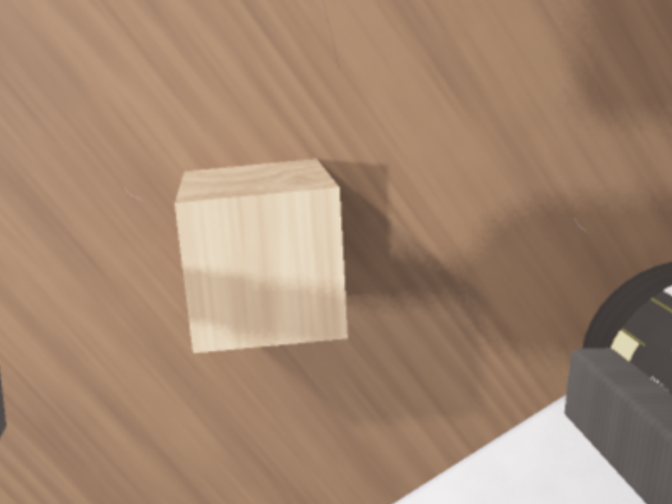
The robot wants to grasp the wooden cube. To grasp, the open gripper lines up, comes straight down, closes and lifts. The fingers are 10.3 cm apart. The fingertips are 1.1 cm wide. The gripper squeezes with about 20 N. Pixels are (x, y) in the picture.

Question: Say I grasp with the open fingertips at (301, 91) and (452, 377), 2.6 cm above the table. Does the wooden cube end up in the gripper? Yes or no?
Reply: No
